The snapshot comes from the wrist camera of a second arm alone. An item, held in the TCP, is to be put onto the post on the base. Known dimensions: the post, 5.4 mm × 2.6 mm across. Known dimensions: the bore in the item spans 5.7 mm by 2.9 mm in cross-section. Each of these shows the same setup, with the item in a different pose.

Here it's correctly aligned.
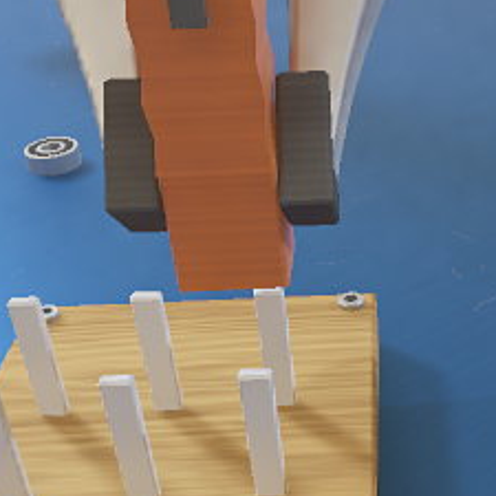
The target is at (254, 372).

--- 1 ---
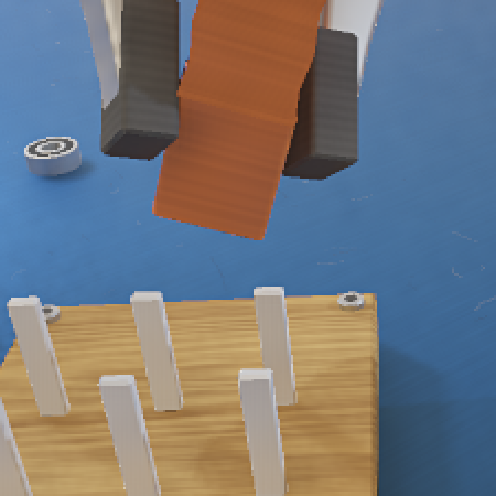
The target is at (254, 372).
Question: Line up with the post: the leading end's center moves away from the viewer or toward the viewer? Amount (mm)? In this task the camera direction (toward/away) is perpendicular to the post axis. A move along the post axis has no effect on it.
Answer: Toward, 3.4 mm
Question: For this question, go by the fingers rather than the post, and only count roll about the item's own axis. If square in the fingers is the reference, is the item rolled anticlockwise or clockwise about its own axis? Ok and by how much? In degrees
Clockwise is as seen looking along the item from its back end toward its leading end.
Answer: Clockwise, 18°
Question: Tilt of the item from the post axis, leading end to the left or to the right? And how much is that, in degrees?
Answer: Left, 20°
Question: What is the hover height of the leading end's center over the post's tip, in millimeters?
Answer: 27.8 mm

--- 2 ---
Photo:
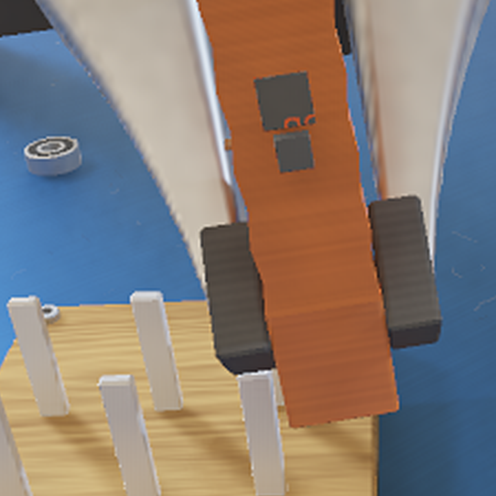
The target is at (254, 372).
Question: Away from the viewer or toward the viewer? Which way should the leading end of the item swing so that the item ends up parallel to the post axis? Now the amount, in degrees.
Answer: Away, 6°
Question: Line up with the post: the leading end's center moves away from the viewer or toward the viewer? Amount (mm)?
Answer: Away, 14.1 mm
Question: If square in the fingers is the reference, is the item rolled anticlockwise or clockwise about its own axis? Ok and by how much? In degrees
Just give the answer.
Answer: 0°
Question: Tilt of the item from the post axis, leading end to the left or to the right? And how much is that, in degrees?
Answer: Right, 4°
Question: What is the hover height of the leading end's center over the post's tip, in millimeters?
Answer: 3.4 mm

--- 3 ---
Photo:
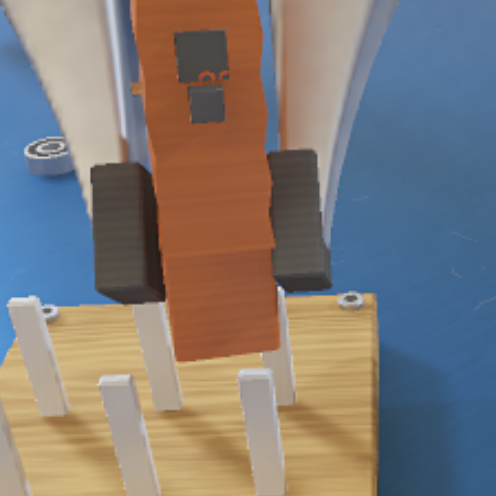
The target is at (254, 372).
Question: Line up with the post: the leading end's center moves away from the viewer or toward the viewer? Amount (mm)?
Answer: Toward, 1.6 mm
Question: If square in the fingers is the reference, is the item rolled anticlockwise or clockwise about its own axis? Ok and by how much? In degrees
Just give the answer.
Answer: Anticlockwise, 14°
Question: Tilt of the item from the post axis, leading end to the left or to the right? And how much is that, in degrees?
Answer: Left, 3°
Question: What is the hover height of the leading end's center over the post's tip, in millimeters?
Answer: 6.9 mm

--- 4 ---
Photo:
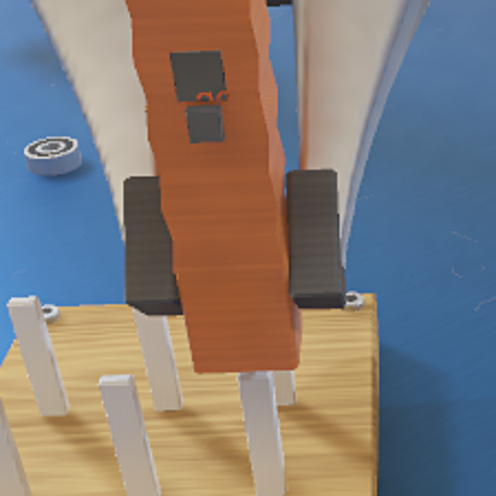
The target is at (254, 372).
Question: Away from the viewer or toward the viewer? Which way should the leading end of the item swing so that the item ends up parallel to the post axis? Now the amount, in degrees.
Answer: 0°
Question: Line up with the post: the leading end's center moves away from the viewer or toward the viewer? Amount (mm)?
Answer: Away, 0.1 mm
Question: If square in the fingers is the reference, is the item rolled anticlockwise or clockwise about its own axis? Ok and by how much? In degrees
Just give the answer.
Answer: 0°
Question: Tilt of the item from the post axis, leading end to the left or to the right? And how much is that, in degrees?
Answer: 0°
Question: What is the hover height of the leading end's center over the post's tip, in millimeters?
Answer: 4.6 mm
